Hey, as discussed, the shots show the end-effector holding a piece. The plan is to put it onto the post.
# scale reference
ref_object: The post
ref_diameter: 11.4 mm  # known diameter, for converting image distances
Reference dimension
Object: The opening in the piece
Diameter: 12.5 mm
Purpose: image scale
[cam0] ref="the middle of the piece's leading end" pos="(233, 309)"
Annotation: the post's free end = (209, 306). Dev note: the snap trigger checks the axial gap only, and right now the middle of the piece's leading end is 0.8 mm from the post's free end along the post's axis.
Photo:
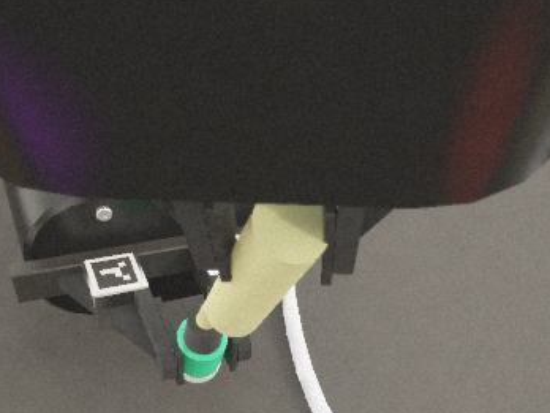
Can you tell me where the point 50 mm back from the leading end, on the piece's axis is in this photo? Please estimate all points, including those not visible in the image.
(288, 230)
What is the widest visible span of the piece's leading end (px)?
58 px
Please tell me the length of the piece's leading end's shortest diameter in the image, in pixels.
53 px
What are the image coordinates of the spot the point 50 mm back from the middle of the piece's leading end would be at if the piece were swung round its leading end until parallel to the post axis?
(264, 219)
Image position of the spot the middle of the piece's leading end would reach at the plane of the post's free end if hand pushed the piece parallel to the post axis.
(233, 310)
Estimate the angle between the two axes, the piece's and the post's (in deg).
6°
